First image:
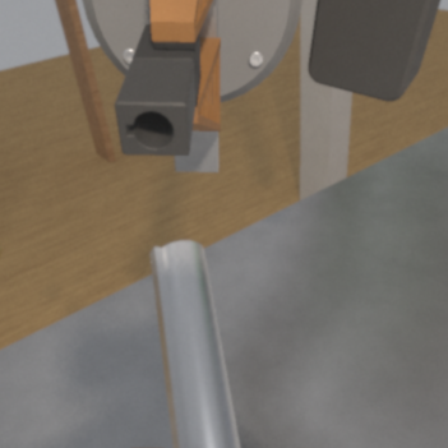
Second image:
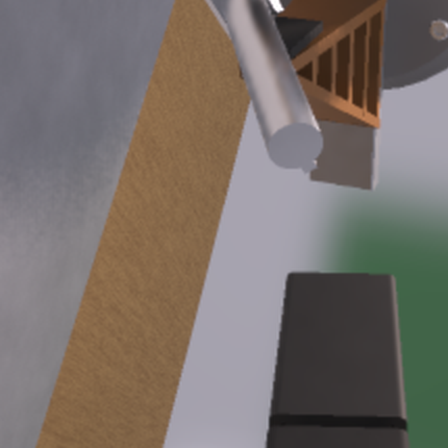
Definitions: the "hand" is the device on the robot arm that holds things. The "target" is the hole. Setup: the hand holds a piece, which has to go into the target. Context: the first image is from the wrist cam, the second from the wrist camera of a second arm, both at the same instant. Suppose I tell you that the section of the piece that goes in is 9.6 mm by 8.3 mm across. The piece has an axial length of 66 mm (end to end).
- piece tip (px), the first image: [181, 253]
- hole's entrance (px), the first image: [153, 130]
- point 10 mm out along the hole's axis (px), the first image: [146, 156]
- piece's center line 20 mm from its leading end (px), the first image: [197, 360]
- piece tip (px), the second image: [295, 146]
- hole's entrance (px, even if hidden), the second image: [339, 323]
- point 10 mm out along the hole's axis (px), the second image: [340, 274]
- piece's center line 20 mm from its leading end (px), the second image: [269, 74]
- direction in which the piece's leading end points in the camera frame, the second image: [0.25, 0.63, -0.74]
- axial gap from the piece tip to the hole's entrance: 30.6 mm
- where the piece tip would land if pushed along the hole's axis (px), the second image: [278, 265]
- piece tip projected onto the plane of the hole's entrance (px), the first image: [192, 160]

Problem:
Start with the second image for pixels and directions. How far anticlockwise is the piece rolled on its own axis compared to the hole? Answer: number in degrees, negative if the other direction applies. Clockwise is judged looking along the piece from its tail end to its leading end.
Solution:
-26.4

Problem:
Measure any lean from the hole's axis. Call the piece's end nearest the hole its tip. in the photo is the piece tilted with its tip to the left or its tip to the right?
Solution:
right

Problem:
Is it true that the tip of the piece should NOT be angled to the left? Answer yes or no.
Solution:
no

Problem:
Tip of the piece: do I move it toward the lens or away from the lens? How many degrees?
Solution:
Toward the lens, 10.4°

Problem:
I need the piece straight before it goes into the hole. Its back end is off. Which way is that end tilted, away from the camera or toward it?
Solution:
Toward the camera.

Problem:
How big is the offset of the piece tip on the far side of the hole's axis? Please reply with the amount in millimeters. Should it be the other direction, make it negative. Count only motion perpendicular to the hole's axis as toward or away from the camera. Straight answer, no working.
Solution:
-7.5
